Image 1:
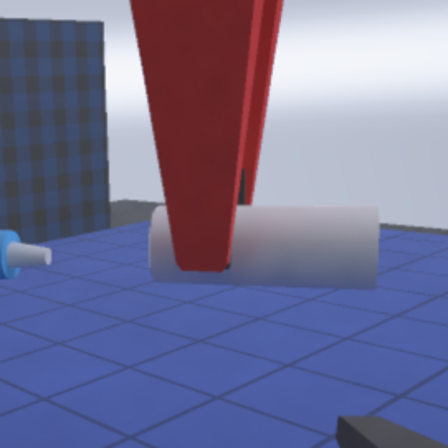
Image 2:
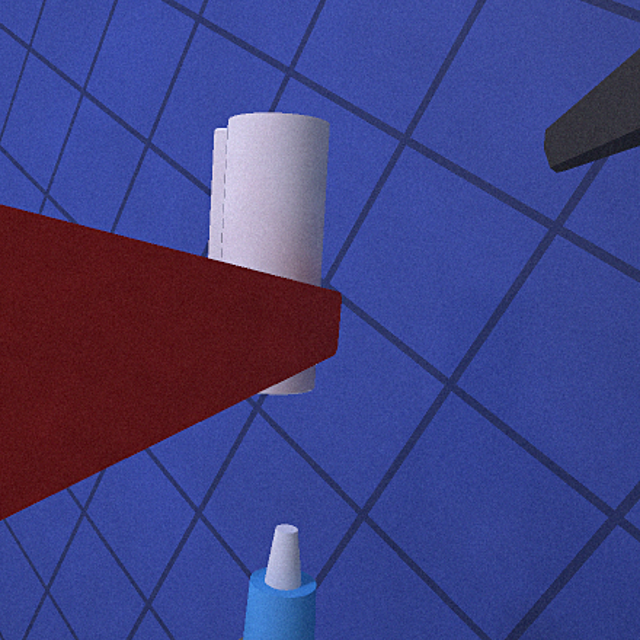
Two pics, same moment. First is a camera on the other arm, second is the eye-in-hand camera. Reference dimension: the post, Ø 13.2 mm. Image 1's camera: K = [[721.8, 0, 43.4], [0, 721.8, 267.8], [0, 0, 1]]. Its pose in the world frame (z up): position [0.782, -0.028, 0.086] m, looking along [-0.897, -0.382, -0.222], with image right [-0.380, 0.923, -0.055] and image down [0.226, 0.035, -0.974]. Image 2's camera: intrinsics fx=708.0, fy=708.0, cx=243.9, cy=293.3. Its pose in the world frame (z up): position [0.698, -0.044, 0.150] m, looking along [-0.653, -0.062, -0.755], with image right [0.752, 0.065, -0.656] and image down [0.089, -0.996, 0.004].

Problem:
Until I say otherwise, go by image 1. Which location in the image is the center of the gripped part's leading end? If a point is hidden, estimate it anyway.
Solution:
(157,244)

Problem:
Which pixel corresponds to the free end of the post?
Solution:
(48,256)

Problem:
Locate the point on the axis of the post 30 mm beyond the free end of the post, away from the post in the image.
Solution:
(172,260)

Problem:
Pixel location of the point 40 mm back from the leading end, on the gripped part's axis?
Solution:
(344,247)

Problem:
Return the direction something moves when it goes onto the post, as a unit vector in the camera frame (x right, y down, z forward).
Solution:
[-0.92, -0.03, 0.38]

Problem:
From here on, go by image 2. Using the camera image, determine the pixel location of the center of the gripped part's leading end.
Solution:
(264,384)

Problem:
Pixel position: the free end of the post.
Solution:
(286,528)

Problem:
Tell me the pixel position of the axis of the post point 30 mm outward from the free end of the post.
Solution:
(298,362)

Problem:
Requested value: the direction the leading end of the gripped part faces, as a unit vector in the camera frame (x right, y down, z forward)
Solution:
[-0.05, 1.00, 0.06]

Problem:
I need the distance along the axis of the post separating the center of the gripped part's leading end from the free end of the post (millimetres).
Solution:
25.3 mm

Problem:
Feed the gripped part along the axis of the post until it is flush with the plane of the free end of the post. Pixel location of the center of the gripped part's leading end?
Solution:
(255,523)

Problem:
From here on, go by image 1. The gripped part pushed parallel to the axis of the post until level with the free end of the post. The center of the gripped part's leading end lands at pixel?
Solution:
(55,242)

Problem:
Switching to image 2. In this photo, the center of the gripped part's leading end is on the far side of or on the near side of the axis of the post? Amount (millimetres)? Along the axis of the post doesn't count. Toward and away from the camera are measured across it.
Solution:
Far side, 1.2 mm

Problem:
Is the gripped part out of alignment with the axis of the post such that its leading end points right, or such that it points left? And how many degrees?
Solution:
Right, 1°

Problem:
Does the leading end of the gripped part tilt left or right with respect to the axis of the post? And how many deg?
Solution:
Right, 1°

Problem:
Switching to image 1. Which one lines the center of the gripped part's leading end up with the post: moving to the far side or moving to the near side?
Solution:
Near side

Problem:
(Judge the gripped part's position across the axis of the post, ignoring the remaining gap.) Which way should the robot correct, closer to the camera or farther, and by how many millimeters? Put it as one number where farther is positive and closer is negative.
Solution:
-4.6 mm

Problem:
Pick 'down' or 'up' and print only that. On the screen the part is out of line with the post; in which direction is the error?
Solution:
up
